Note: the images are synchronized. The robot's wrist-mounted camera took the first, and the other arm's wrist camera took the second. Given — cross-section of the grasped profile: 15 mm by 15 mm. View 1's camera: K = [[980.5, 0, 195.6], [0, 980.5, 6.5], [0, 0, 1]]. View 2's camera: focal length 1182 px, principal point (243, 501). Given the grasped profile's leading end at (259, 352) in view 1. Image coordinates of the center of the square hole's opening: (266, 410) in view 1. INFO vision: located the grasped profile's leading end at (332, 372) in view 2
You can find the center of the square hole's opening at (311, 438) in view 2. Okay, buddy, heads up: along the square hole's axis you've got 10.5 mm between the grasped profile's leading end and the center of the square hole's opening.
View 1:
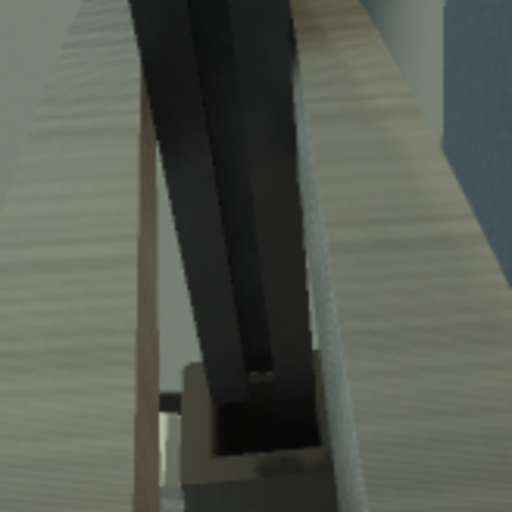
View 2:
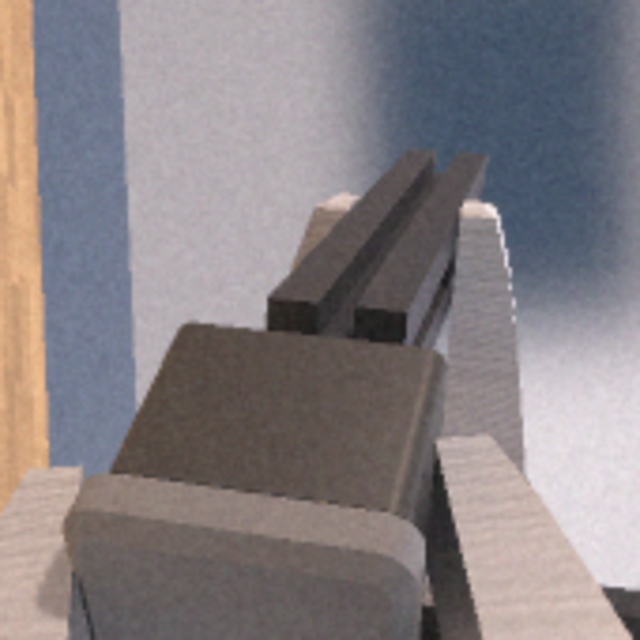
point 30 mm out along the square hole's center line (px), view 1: (243, 238)
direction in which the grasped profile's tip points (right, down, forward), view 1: [0.12, 0.77, 0.63]
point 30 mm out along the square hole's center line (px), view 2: (366, 270)
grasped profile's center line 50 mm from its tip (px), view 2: (397, 266)
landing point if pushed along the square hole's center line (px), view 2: (310, 438)
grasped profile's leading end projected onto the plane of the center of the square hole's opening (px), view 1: (266, 410)
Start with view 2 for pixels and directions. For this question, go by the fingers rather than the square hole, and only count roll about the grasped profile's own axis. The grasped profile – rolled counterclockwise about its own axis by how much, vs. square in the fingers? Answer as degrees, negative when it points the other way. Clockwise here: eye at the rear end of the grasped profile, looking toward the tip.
0.6
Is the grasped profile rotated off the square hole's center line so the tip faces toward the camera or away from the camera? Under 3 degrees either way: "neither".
toward
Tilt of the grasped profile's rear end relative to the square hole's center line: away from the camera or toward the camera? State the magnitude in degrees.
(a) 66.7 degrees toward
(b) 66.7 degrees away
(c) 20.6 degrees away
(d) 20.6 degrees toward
c
